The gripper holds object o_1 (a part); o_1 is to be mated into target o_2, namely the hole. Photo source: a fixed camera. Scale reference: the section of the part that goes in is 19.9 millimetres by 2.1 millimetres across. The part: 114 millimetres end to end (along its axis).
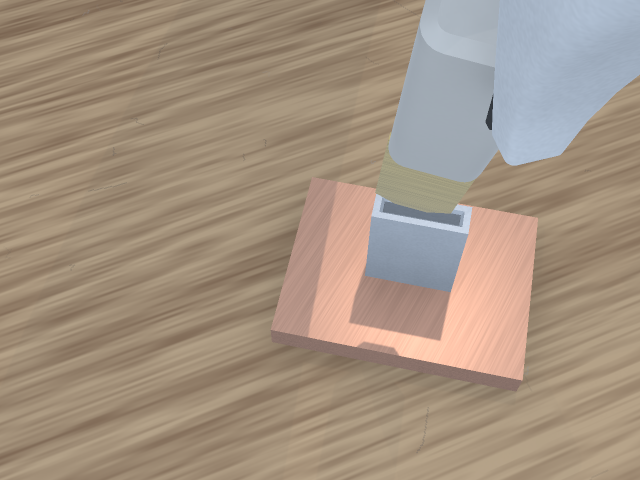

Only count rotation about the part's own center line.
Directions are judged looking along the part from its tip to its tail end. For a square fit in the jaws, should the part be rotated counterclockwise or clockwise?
Clockwise
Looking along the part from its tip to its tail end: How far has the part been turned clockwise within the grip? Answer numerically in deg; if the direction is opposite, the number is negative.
-33
